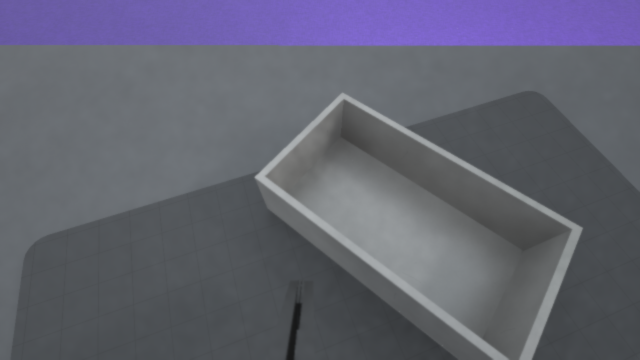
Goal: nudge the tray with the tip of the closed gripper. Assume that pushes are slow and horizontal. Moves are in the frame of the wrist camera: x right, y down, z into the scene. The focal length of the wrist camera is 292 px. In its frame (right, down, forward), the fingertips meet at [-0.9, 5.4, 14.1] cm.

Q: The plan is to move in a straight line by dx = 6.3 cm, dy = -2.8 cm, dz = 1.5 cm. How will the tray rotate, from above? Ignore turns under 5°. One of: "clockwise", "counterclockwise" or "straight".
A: counterclockwise
